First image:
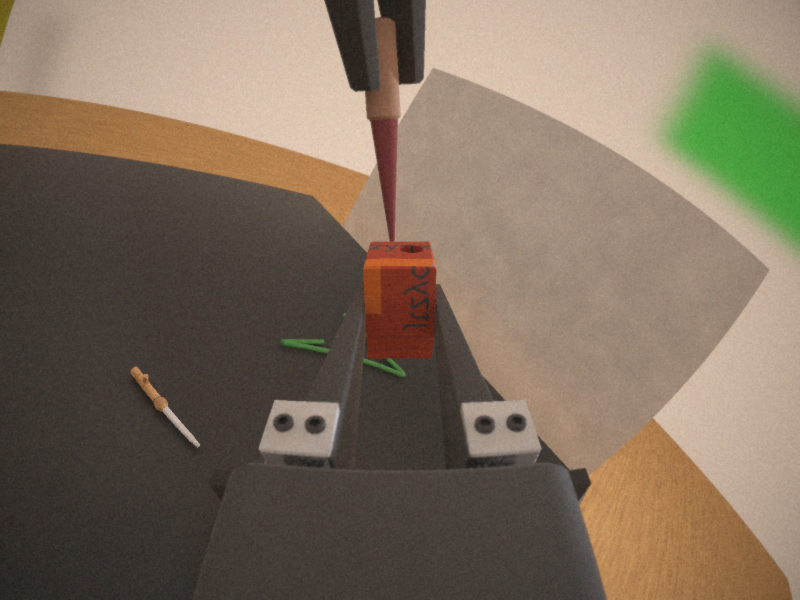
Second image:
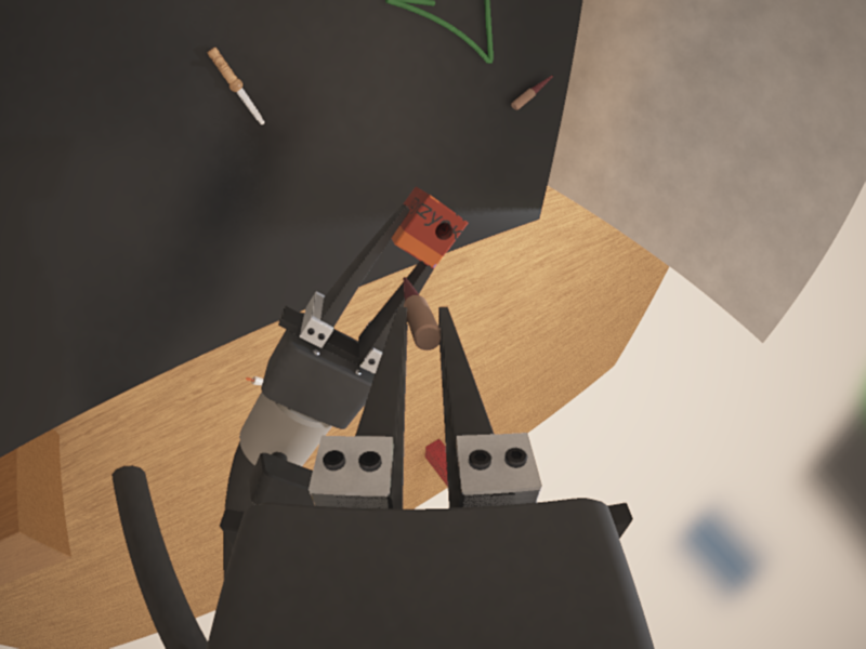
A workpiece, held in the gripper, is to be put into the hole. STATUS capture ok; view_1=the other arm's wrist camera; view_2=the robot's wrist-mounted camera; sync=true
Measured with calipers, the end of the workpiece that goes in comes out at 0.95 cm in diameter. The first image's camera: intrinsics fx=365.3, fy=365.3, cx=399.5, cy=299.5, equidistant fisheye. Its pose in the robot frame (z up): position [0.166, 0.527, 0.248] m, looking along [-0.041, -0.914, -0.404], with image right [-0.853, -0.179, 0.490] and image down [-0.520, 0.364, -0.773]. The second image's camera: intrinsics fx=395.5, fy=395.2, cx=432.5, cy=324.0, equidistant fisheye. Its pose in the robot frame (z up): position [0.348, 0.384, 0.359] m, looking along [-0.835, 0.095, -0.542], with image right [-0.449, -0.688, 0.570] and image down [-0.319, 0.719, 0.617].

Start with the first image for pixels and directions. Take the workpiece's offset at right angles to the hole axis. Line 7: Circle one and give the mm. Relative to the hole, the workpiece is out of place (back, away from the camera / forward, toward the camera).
Forward, toward the camera, 34.9 mm

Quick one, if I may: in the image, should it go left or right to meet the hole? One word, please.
right

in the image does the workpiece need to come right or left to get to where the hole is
right

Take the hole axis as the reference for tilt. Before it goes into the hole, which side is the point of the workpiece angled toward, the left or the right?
It's angled toward the right.

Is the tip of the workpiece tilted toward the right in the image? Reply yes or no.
yes
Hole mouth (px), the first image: [411, 249]
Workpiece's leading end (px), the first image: [392, 240]
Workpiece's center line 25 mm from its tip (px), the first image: [387, 172]
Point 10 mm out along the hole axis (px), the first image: [411, 228]
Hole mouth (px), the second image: [444, 231]
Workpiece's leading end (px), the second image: [404, 278]
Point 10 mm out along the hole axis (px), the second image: [448, 235]
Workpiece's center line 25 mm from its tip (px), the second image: [410, 292]
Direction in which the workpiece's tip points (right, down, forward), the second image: [-0.18, -0.40, 0.90]
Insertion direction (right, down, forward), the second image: [-0.22, -0.44, 0.87]
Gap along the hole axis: 14.8 mm
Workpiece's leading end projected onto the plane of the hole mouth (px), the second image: [400, 270]
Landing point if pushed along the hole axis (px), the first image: [392, 277]

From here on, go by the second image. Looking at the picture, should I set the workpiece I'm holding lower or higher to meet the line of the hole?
higher

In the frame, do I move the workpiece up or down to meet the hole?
up
